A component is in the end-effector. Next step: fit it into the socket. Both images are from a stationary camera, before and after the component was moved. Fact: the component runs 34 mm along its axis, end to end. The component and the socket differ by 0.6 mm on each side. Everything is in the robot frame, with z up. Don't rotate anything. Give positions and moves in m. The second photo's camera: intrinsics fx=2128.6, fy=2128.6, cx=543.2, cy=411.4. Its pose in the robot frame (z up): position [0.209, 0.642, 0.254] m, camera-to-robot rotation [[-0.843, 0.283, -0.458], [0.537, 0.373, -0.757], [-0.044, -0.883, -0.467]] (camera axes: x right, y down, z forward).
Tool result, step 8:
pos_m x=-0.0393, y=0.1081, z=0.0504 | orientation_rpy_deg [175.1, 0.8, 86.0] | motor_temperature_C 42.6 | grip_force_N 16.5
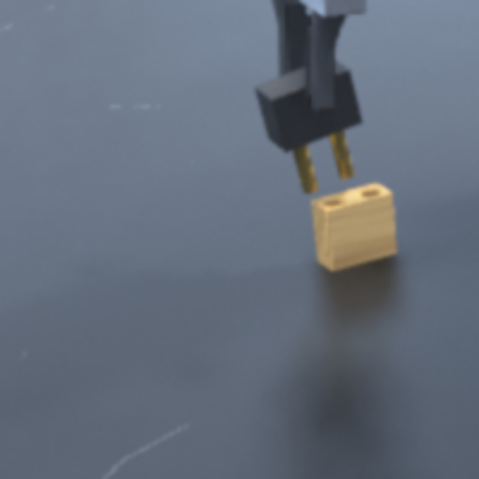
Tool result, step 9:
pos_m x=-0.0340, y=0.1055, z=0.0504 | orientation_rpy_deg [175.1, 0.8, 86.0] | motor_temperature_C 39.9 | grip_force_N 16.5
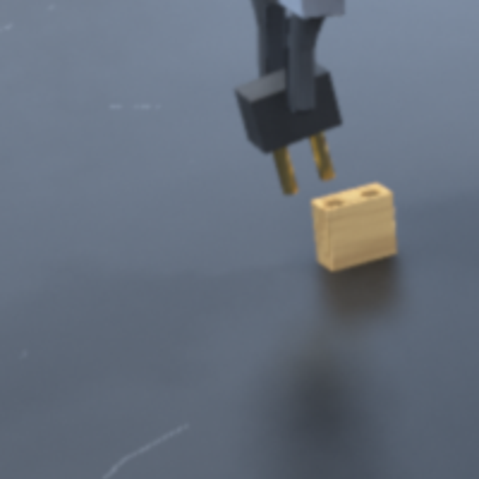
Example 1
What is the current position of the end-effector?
x=-0.0340, y=0.1055, z=0.0504
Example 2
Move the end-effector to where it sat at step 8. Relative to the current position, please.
x=-0.0053, y=0.0026, z=0.0000
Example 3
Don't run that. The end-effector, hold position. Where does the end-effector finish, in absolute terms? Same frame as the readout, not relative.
x=-0.0340, y=0.1055, z=0.0504
